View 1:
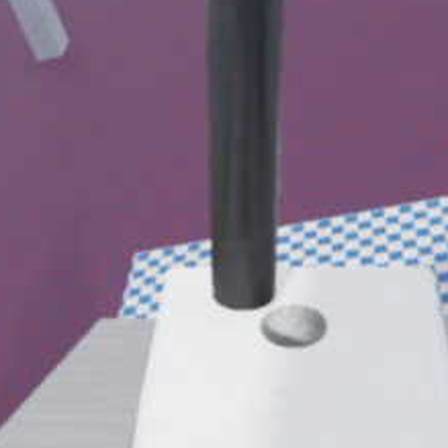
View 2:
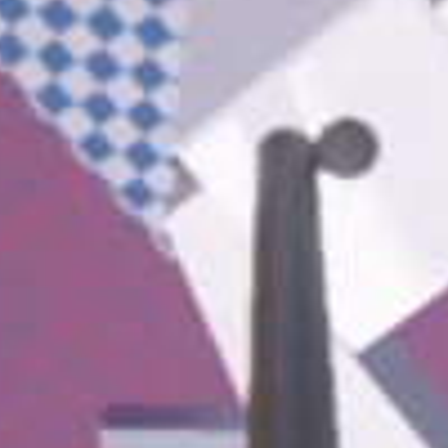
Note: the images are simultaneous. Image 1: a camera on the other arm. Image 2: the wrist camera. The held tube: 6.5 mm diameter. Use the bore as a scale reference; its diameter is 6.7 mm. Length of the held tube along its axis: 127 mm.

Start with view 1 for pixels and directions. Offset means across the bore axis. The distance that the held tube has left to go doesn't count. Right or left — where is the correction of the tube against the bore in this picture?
Right
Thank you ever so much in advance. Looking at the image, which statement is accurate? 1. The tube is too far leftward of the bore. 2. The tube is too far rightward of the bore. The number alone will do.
1
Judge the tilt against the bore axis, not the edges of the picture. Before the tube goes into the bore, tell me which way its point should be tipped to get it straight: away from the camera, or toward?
Away
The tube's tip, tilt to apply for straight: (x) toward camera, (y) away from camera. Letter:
y
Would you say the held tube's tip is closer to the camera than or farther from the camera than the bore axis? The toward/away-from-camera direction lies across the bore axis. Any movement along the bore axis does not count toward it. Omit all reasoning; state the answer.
farther
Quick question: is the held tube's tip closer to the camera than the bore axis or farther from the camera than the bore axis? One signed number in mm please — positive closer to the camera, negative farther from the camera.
-3.7
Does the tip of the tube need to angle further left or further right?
Further right
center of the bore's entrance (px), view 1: x=293, y=325
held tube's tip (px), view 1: x=243, y=292
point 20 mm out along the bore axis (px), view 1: x=292, y=146
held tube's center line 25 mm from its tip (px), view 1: x=244, y=54
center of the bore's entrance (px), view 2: x=346, y=149
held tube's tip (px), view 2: x=286, y=158
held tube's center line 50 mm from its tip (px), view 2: x=290, y=346
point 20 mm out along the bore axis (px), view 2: x=355, y=225
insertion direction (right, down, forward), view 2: [-0.02, -0.51, 0.86]
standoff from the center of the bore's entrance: 1.5 mm
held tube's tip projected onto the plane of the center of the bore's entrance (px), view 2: x=285, y=153
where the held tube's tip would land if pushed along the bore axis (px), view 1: x=244, y=304
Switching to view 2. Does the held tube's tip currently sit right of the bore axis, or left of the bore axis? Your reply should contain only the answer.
left
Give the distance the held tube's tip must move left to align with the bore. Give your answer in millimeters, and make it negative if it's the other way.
-6.1
